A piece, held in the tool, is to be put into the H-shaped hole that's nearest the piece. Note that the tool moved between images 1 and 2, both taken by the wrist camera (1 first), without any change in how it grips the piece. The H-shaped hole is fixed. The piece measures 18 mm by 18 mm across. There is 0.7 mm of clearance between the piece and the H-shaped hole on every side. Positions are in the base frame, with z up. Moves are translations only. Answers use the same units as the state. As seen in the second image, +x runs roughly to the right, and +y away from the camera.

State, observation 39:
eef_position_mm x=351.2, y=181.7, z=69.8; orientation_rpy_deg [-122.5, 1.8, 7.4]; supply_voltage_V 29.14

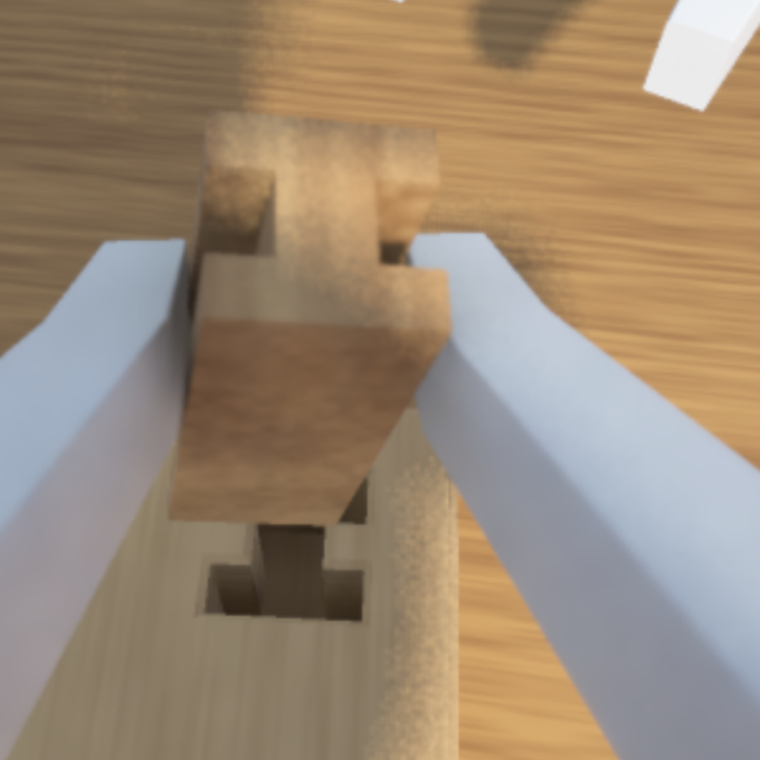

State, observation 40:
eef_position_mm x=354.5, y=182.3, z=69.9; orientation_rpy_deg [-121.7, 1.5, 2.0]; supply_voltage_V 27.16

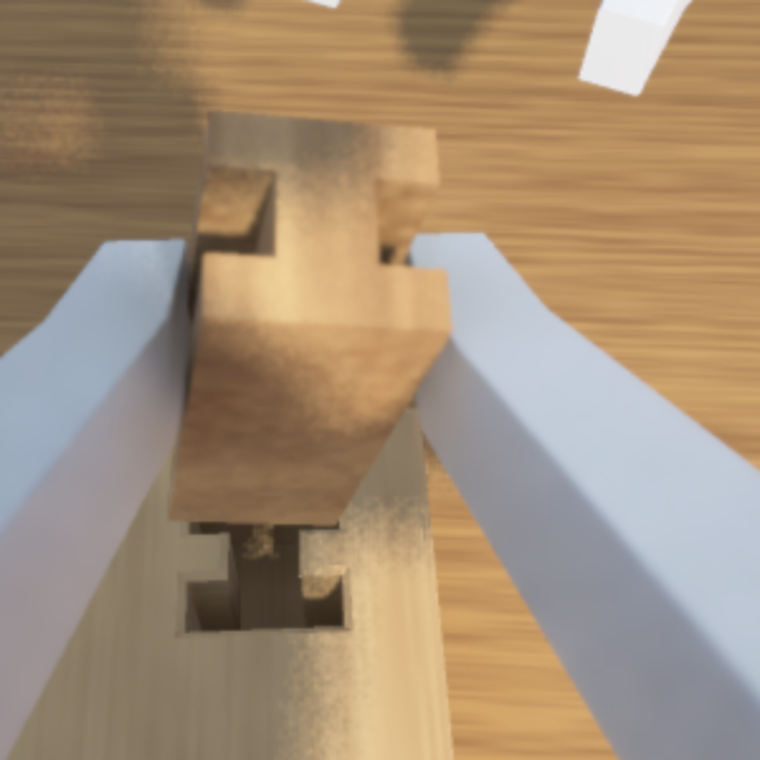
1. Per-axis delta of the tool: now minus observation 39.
x=3.3, y=0.6, z=0.1
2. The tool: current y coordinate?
182.3
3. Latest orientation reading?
[-121.7, 1.5, 2.0]
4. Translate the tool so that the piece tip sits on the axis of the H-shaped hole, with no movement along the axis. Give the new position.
x=354.3, y=179.5, z=69.9
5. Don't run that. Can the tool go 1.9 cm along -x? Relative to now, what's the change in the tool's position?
x=-19.0, y=0.0, z=0.0
